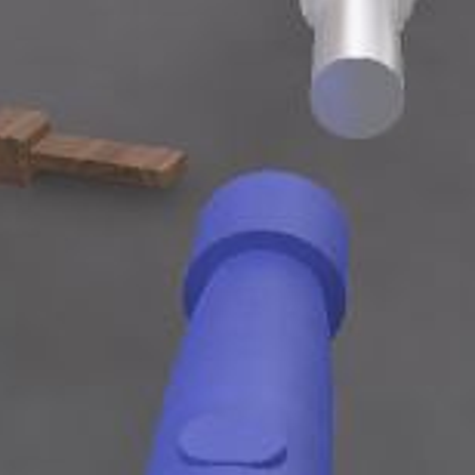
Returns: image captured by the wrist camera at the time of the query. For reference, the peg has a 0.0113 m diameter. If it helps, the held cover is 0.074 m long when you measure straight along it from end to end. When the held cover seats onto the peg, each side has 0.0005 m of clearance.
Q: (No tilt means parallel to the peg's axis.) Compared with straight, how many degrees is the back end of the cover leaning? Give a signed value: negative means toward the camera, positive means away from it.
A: -3°
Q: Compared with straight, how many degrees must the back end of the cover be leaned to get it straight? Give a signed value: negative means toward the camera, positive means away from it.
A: +3°
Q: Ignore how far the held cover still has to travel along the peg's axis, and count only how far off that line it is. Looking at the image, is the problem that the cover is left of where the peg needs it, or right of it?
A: It's left of it.
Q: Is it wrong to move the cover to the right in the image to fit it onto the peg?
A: No
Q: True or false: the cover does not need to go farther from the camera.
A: True
